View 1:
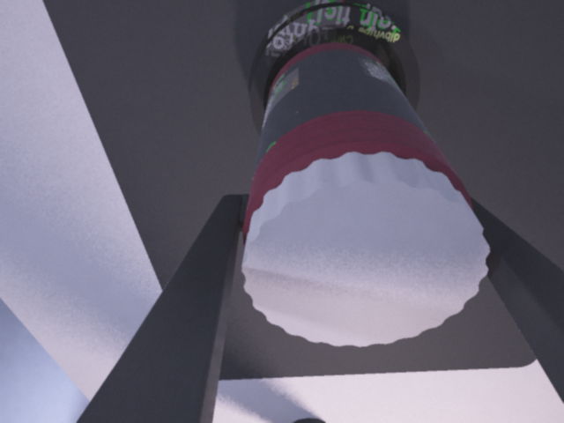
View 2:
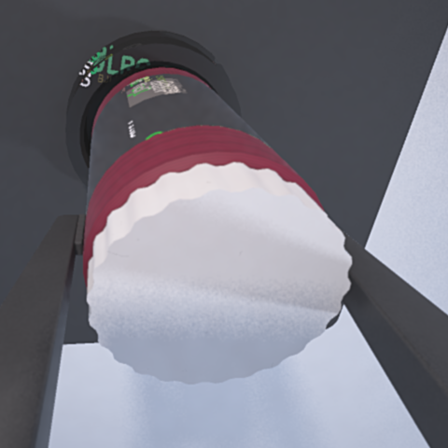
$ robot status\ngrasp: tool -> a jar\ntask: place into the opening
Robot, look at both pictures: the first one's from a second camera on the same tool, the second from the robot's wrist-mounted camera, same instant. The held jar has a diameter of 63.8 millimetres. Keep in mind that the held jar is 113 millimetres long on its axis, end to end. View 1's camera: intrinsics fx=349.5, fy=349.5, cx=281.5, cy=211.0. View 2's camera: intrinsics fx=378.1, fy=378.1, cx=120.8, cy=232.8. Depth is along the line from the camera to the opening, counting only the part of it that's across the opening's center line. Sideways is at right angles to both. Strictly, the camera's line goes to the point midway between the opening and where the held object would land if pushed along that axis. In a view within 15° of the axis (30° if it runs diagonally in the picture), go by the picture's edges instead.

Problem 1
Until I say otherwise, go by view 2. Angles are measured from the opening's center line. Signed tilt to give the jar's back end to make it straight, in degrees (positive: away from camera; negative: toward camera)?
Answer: +2°
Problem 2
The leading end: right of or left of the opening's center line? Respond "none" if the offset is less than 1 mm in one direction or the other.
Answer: right
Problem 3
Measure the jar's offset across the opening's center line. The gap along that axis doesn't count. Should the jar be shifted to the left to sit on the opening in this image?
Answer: Yes
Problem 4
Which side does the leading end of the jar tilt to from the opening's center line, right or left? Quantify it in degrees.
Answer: 3° left
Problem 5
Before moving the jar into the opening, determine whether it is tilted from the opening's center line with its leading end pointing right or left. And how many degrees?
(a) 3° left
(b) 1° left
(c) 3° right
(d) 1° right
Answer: a
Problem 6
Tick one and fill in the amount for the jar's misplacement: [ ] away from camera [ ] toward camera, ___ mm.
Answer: Toward camera, 1.7 mm
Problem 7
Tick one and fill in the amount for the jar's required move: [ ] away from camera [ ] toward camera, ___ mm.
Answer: Away from camera, 1.7 mm
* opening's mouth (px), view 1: (334, 103)
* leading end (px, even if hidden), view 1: (330, 109)
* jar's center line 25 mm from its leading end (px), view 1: (333, 130)
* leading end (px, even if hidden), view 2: (158, 137)
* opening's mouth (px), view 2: (153, 140)
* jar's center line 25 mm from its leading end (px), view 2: (165, 158)
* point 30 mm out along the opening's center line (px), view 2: (157, 167)
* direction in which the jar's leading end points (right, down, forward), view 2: [-0.04, -0.55, 0.83]
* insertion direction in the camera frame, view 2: [0.00, -0.58, 0.81]
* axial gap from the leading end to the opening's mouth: 2.8 mm
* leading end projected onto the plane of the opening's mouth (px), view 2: (157, 135)
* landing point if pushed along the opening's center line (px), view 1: (329, 107)
